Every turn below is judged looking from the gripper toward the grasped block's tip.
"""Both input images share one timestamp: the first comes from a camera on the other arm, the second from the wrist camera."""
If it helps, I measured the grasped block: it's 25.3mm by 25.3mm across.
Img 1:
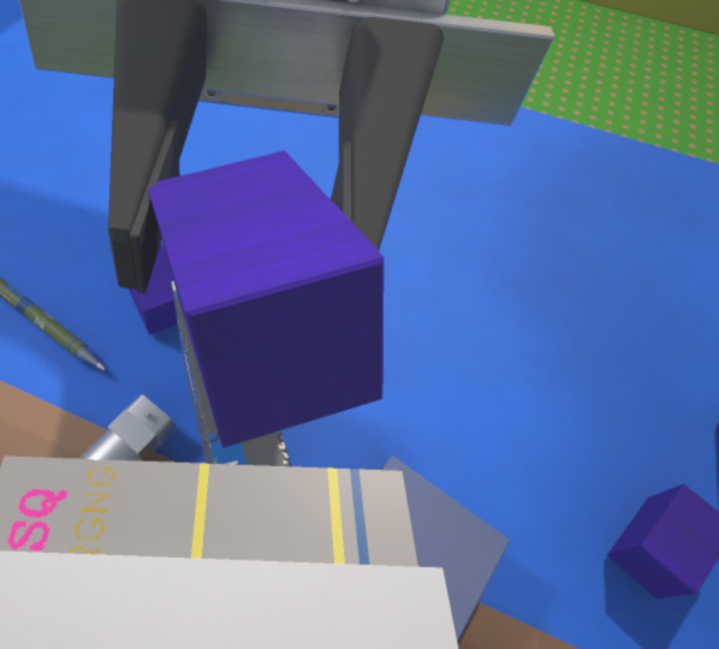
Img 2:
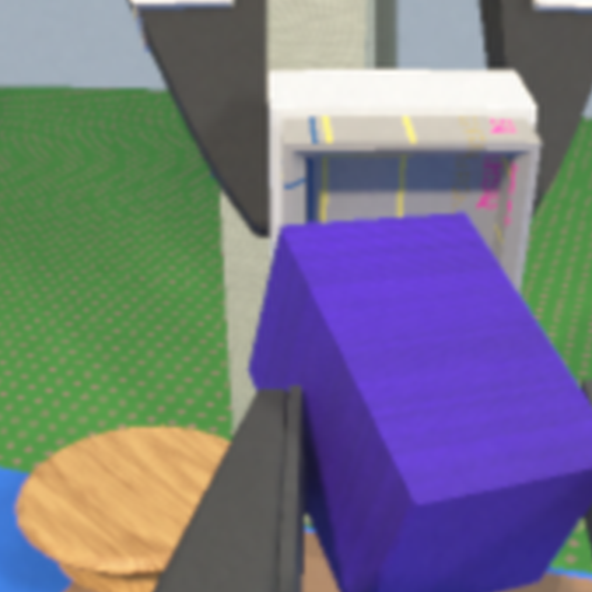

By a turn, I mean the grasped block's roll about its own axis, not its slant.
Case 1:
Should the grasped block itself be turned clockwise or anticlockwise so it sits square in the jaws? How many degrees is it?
anticlockwise, 14°
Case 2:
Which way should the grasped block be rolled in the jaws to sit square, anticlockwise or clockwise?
anticlockwise
